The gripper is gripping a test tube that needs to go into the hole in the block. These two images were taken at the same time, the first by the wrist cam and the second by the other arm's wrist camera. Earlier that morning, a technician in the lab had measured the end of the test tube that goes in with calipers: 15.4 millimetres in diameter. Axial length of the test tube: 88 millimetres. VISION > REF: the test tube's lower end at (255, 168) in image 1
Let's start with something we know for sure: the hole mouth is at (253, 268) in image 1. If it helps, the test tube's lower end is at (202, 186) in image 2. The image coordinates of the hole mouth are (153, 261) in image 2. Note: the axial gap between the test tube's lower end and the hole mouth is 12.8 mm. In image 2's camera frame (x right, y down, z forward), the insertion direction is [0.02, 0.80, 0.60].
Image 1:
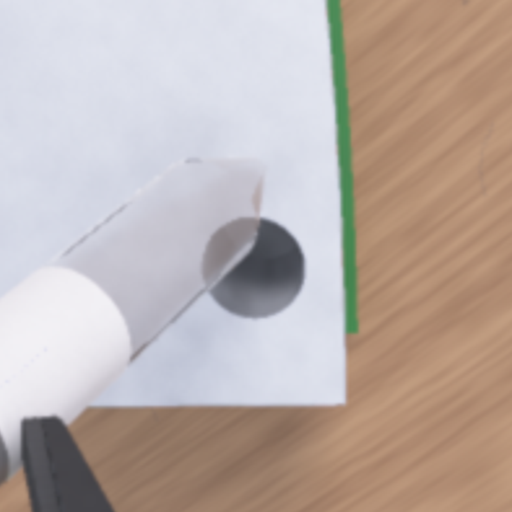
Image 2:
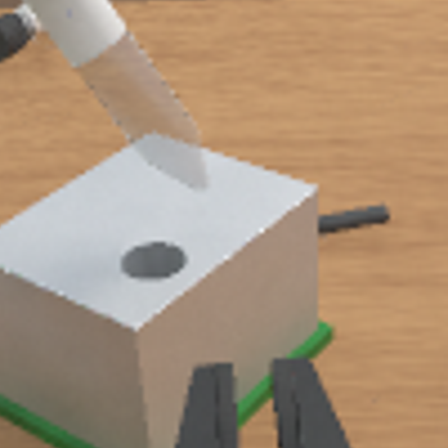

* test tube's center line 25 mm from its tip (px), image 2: (144, 107)
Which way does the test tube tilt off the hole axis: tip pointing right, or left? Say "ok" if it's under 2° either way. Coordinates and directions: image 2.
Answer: right
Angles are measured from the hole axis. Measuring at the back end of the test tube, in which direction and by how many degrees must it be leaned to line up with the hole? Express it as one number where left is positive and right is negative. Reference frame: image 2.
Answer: -30°
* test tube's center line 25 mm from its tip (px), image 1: (161, 251)
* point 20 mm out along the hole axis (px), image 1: (245, 304)
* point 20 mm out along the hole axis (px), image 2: (146, 190)
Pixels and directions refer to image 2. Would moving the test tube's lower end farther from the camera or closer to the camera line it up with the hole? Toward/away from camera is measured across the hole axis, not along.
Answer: closer
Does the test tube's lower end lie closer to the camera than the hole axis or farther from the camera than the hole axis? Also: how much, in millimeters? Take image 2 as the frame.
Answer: 12 mm farther
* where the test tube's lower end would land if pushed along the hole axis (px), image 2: (205, 230)
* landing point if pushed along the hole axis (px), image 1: (259, 154)
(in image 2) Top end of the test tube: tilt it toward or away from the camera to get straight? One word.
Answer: toward
